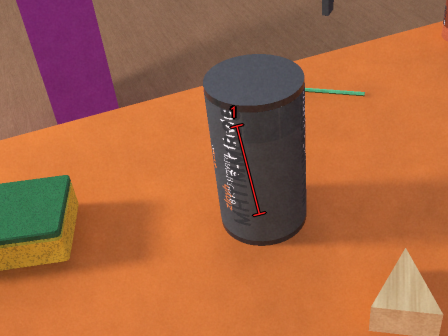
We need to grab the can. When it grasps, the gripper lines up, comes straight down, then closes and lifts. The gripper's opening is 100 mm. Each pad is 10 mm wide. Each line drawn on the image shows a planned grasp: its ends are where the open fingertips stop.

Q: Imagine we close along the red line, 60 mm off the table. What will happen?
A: It's held firmly, and lifts cleanly.
